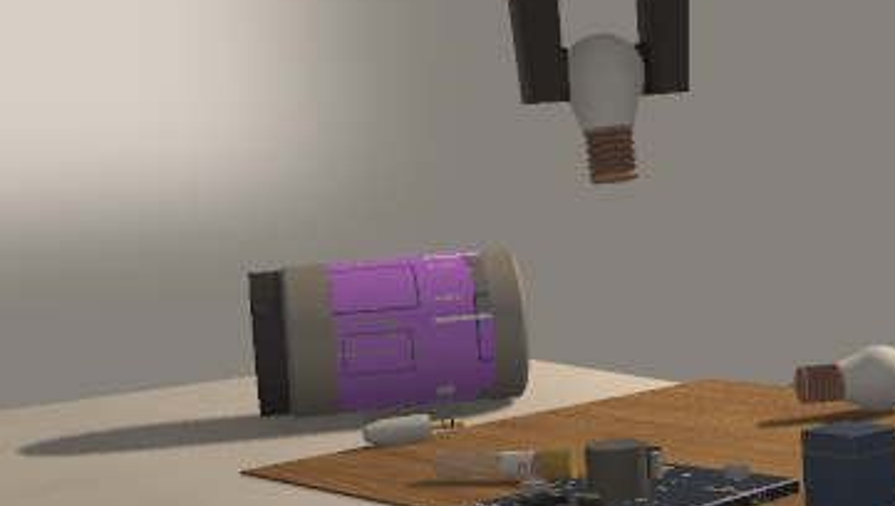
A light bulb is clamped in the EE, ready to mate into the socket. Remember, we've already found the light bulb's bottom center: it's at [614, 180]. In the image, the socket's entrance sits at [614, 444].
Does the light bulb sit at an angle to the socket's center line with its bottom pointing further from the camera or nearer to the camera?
Nearer

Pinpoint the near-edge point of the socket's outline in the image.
[615, 449]

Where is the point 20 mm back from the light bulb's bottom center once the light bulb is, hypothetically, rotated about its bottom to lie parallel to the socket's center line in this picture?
[609, 107]

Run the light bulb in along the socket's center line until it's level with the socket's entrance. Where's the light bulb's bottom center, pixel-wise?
[632, 456]
